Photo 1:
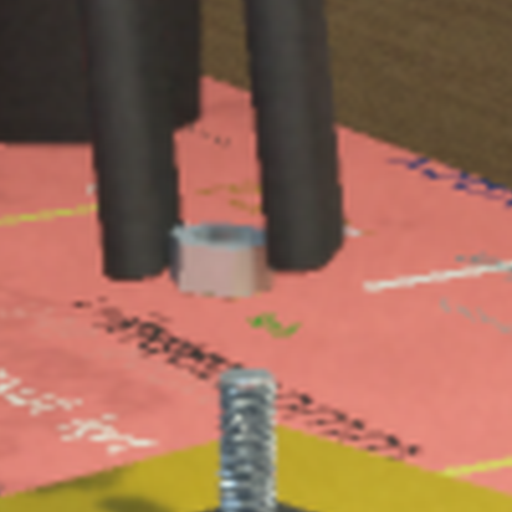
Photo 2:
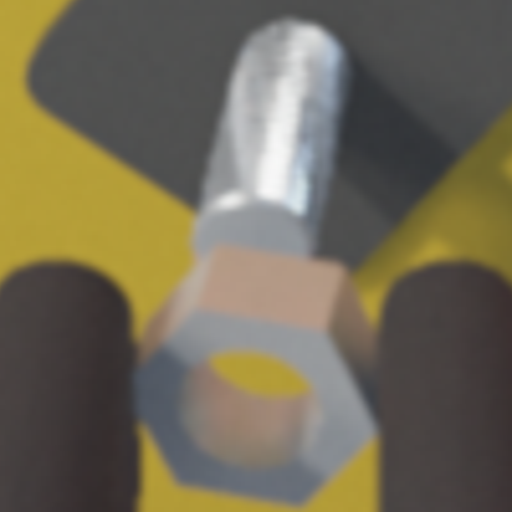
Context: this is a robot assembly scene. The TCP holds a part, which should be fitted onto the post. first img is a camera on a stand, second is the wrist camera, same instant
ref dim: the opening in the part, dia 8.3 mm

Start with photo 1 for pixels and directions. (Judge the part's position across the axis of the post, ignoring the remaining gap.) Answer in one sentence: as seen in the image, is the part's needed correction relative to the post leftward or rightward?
Its needed correction is rightward.

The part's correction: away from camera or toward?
Away from the camera.

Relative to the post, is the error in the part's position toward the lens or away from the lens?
Toward the lens

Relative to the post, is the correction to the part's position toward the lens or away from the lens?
Away from the lens
